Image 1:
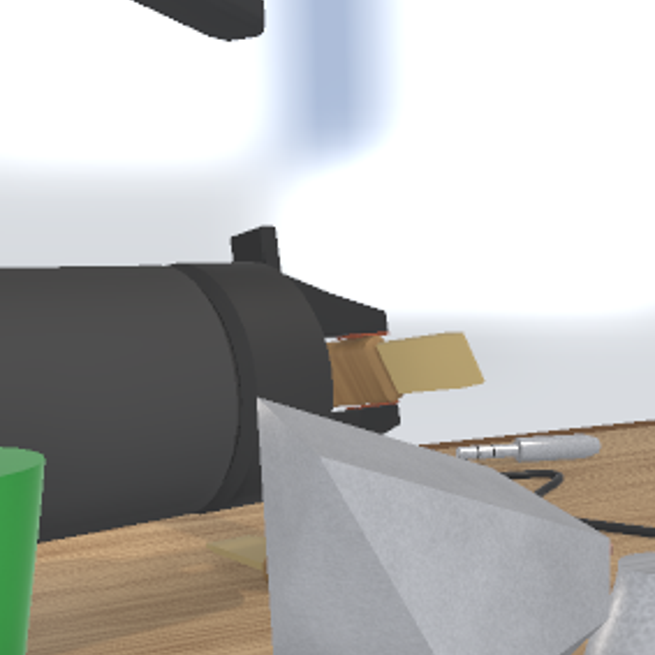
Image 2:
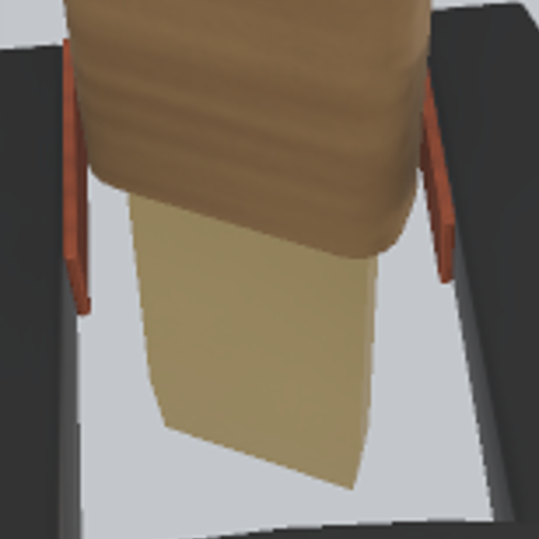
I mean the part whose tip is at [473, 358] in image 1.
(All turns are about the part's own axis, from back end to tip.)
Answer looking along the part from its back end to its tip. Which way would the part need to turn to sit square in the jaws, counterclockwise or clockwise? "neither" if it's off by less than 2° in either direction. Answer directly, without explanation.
counterclockwise
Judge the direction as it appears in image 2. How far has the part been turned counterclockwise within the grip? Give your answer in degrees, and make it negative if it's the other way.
-25
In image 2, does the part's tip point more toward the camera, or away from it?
away
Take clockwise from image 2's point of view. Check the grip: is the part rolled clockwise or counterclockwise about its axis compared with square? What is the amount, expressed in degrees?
clockwise, 25°
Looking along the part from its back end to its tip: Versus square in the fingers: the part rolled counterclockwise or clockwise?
clockwise
